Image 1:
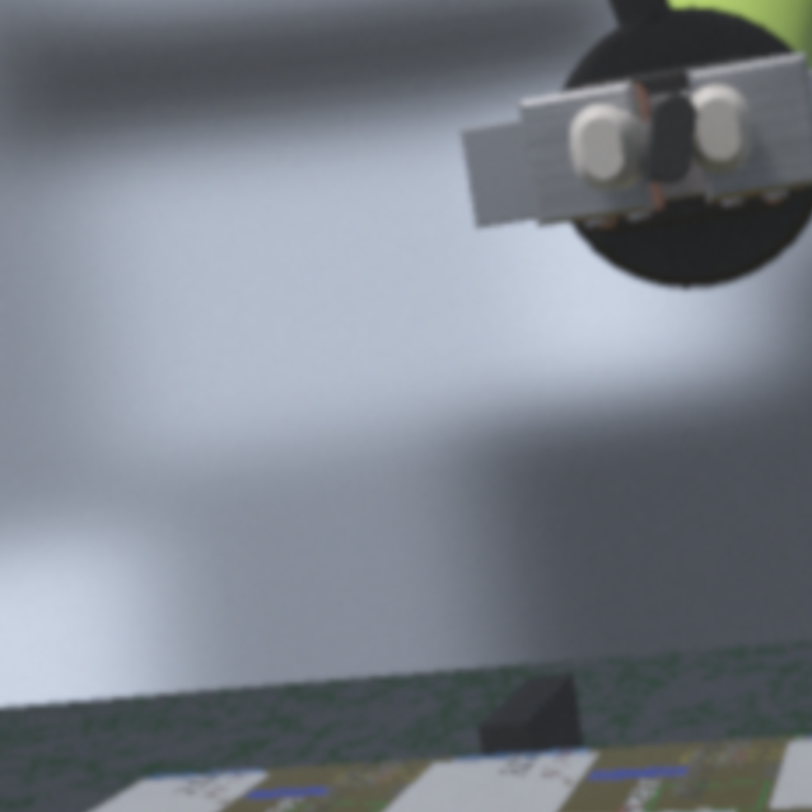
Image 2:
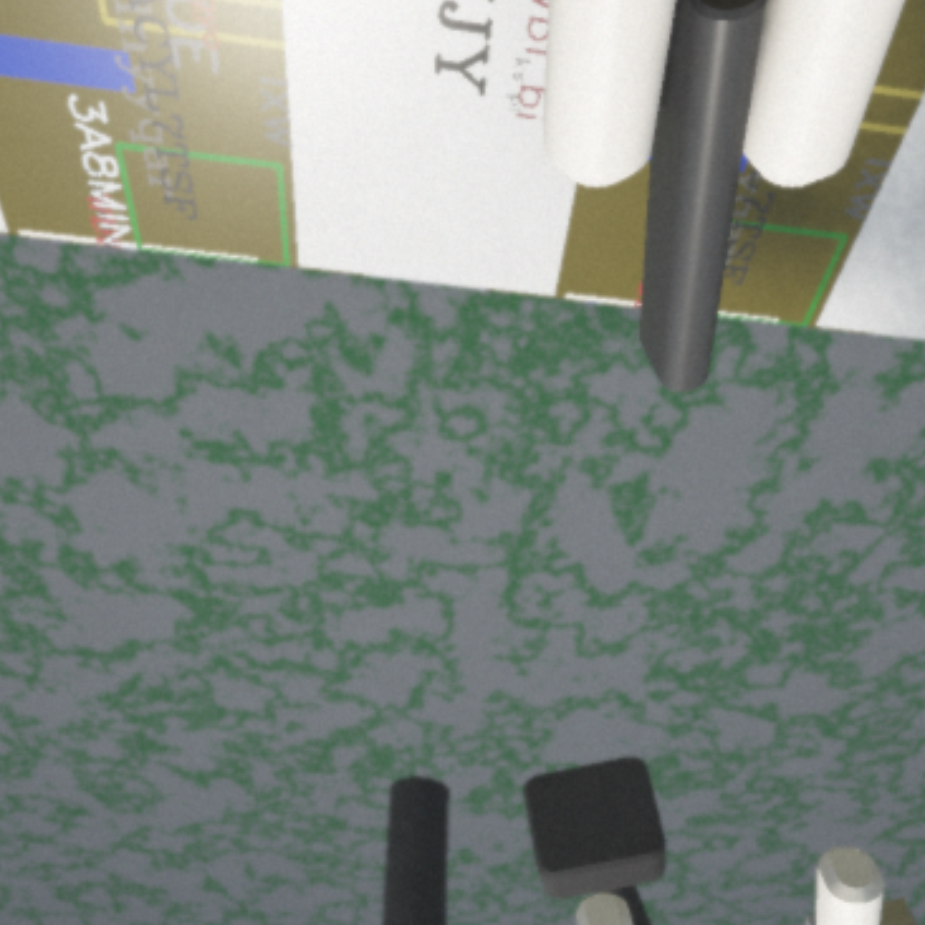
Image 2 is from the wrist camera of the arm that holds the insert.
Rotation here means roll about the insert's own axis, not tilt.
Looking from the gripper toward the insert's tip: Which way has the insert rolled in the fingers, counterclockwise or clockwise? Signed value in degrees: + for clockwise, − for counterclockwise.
-16.3
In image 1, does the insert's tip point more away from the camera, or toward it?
Toward
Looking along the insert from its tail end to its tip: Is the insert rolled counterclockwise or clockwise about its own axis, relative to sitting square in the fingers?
Counterclockwise
